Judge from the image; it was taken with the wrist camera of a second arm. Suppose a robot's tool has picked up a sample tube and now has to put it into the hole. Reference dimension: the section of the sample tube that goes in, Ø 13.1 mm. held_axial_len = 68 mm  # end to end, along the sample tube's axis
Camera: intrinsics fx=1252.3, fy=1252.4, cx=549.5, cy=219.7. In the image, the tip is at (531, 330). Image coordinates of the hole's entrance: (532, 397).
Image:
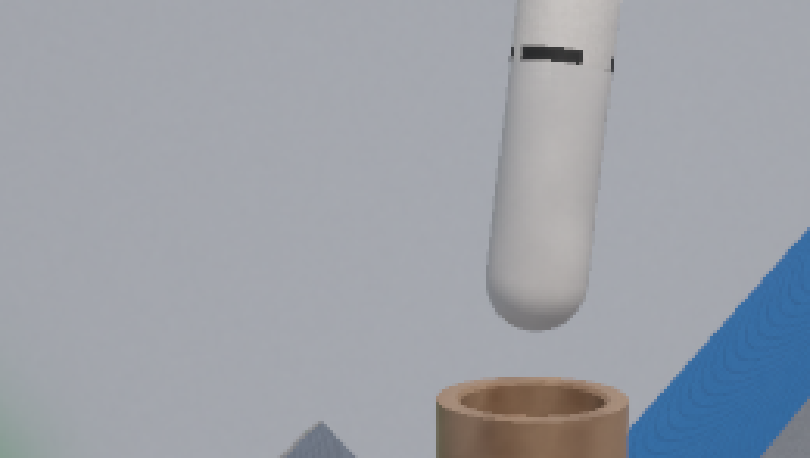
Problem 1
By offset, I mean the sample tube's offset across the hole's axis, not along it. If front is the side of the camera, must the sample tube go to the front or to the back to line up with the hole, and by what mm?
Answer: To the front, 21.1 mm.

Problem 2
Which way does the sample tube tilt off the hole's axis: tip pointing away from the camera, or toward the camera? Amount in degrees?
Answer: 5 deg toward

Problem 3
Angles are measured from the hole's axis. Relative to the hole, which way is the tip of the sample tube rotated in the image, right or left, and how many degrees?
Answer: Left, 6 degrees

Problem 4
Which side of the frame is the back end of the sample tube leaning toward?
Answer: Right
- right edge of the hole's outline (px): (605, 398)
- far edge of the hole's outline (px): (533, 381)
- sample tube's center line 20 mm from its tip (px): (548, 174)
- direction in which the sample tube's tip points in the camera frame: [-0.11, 0.99, 0.01]
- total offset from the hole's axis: 2.11 cm
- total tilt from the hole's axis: 8 deg
